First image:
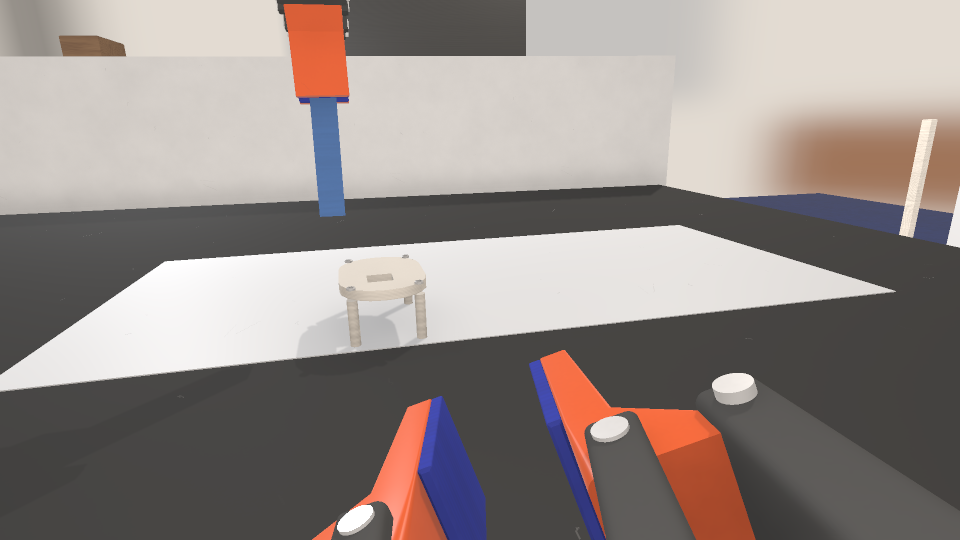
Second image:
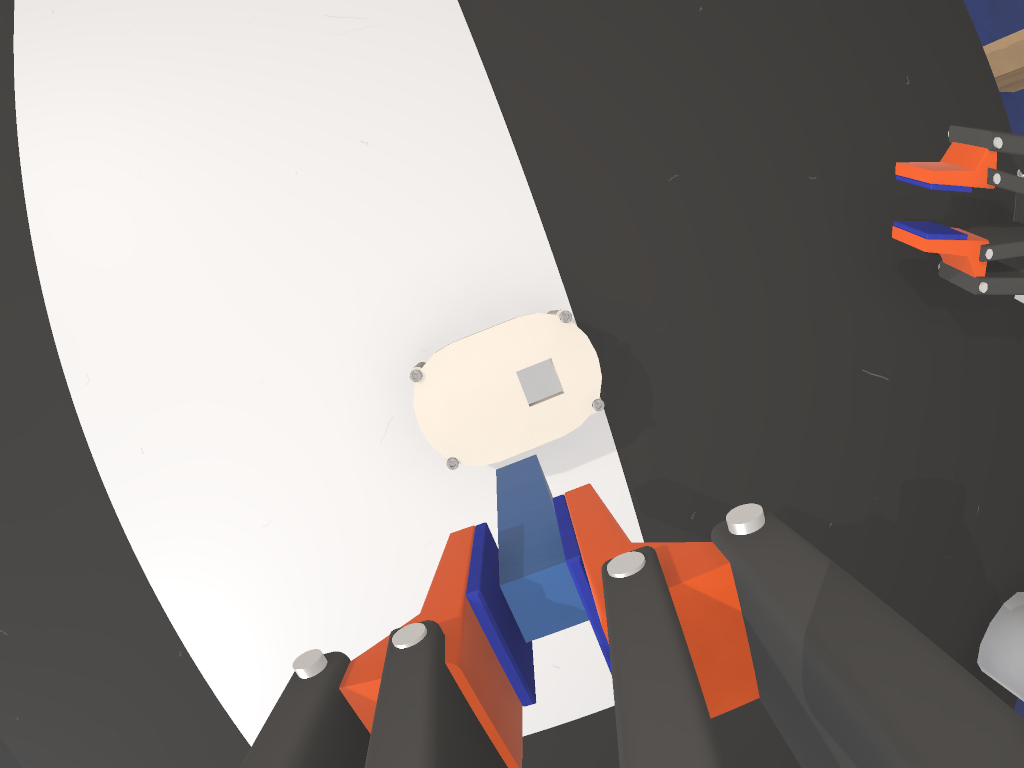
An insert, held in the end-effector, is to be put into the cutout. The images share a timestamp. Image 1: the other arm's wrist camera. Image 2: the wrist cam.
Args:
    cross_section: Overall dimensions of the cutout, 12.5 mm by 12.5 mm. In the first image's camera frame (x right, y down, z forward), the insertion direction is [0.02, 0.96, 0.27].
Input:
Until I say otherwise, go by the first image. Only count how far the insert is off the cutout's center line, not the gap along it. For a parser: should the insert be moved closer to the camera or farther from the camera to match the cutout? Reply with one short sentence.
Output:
It should be moved closer to the camera.

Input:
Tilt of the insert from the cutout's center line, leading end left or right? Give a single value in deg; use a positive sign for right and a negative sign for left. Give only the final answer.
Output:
-1

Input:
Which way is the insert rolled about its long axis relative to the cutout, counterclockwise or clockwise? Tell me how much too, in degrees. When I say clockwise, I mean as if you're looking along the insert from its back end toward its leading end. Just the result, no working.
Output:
0 deg

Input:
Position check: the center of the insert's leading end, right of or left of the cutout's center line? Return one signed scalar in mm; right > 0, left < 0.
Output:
-19.9

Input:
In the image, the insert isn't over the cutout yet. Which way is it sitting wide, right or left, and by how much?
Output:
Left, 19.9 mm

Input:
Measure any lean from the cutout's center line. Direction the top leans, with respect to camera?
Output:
Away from the camera.

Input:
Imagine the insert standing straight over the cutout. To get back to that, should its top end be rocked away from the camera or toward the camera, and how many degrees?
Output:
Toward the camera, 3 degrees.
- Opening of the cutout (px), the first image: (379, 277)
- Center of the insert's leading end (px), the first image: (332, 214)
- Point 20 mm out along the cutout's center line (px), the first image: (376, 238)
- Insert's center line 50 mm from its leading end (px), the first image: (324, 110)
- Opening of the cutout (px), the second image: (540, 382)
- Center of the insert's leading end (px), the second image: (523, 481)
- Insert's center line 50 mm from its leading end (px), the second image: (538, 553)
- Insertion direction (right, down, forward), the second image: [-0.09, -0.13, 0.99]
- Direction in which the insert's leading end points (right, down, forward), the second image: [-0.04, -0.13, 0.99]
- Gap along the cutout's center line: 30.0 mm
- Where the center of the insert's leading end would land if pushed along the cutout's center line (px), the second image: (513, 455)
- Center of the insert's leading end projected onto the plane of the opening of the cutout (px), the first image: (338, 272)
